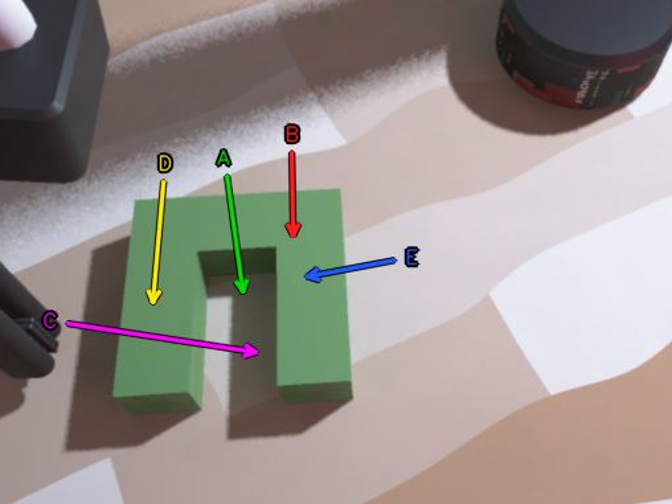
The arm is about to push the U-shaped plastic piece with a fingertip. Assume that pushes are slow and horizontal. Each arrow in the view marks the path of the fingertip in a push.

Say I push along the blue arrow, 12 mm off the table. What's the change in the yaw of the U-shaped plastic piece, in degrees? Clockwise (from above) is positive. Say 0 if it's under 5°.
0
